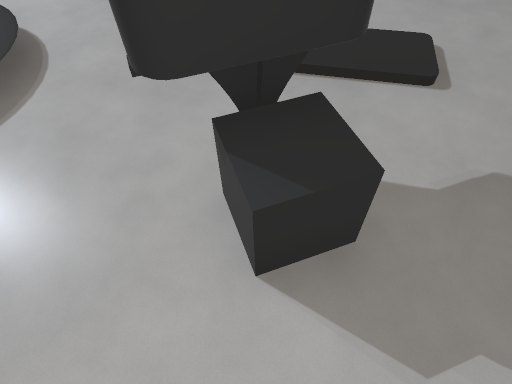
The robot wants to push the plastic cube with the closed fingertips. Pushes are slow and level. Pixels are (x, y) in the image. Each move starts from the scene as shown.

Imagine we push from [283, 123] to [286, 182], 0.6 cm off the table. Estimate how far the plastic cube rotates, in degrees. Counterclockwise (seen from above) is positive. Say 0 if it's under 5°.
0

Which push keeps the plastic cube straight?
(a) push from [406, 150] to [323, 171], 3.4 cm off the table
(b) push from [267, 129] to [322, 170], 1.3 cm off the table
(a)

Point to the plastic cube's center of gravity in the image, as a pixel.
[288, 184]

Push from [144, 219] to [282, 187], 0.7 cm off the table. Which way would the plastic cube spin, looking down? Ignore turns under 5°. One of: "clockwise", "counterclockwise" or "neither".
clockwise

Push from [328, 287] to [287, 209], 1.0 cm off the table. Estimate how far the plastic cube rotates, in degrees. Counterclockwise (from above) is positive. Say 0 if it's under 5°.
0

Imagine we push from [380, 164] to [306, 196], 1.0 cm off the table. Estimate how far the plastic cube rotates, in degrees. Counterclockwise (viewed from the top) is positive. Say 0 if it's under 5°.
0

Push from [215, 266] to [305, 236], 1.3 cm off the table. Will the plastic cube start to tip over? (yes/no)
no

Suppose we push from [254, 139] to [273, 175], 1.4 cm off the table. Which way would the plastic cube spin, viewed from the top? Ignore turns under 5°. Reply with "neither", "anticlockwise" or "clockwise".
neither

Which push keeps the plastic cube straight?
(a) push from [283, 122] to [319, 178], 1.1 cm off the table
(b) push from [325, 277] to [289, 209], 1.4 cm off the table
(b)

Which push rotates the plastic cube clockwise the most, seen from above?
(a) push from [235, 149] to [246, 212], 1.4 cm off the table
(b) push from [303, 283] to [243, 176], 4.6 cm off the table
(b)
